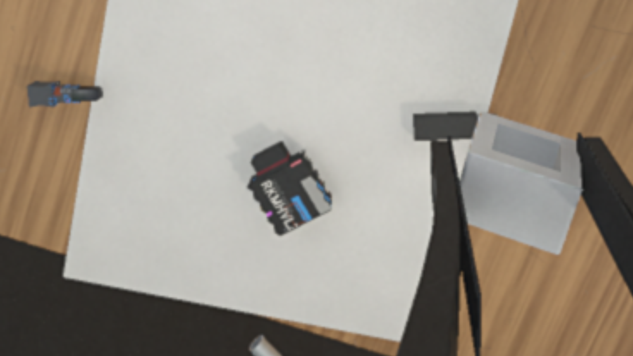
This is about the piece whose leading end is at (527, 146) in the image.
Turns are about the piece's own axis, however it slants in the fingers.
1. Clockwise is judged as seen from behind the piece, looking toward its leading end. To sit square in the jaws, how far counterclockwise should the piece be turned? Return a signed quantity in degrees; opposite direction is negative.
-15
